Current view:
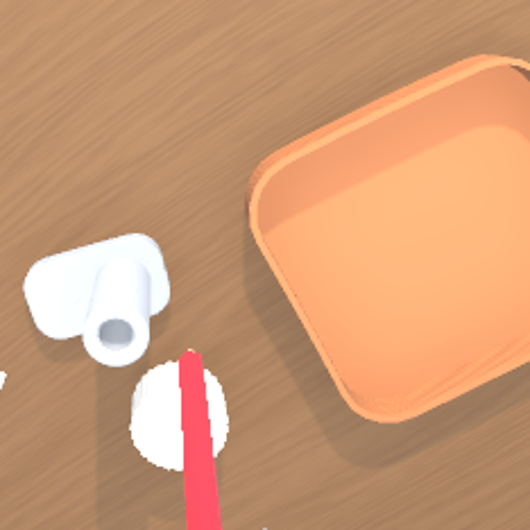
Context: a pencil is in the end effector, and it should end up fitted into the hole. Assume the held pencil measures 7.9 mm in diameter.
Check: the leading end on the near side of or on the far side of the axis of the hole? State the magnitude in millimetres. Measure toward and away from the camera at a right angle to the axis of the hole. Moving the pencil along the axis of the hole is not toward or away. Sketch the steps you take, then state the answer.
Leading end at (189, 349), hole at (115, 336)
Gap along the axis ≈ 8.1 mm
Pushed straight in, it lands at (188, 339)
Its miss has a component of 1.6 px to the far side
Scale that way ≈ 2.91 px/mm
Offset = 1.6 / 2.91 = 0.5 mm
So: far side, 0.5 mm

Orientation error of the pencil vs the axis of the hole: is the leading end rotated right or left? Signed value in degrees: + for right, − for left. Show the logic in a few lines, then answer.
Leading end at (189, 349)
50 mm back along its center line: (196, 425)
If it were straight, that would be at (196, 425)
The difference has a component of 0.1 px right
At about 3.95 px/mm, that's 0.1 / 3.95 = 0.0 mm
Its back end leans asin(0.0 / 50) = 0° that way
So: 0
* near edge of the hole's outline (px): (115, 321)
